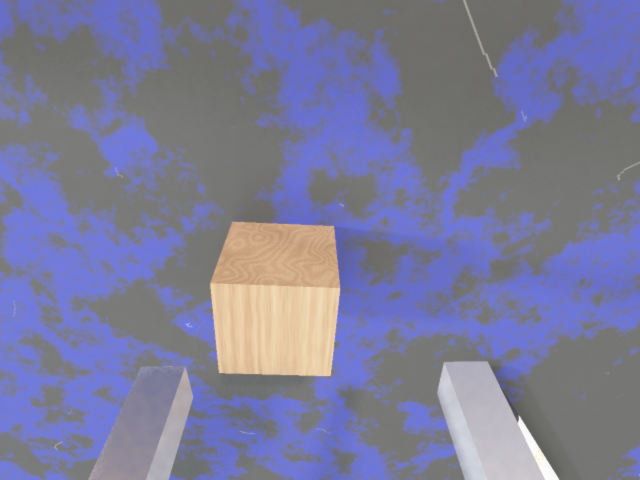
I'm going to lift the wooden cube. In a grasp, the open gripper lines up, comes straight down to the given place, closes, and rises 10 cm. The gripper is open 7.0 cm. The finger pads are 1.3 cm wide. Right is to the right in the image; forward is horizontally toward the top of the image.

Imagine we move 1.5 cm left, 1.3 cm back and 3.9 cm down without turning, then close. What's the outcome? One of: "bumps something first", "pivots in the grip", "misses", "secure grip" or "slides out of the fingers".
secure grip

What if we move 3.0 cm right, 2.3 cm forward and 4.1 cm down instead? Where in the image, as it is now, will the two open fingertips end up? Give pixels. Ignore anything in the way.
(299, 235) and (505, 233)
